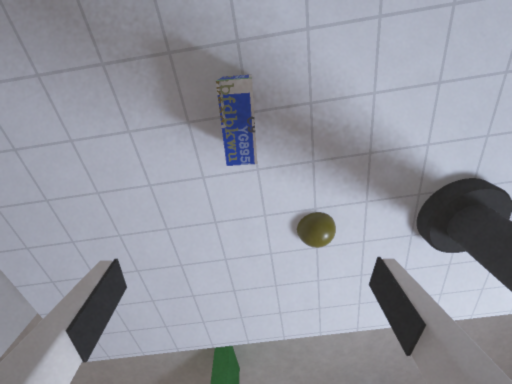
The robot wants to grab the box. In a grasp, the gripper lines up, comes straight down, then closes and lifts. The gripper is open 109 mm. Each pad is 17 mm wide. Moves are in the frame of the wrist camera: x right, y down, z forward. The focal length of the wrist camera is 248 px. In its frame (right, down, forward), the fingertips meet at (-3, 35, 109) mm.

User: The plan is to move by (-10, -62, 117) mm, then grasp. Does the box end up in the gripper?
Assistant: No
